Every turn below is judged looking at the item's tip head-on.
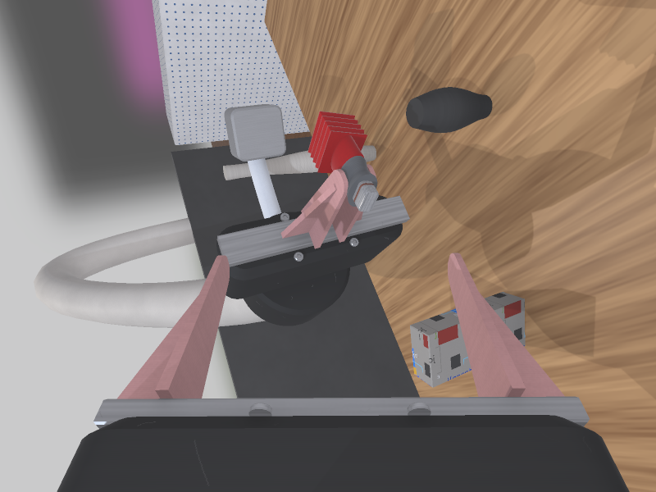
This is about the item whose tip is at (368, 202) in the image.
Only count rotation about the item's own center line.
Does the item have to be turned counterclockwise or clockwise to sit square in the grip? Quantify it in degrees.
Counterclockwise, 9°
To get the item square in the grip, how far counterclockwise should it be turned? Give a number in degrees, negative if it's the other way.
+9
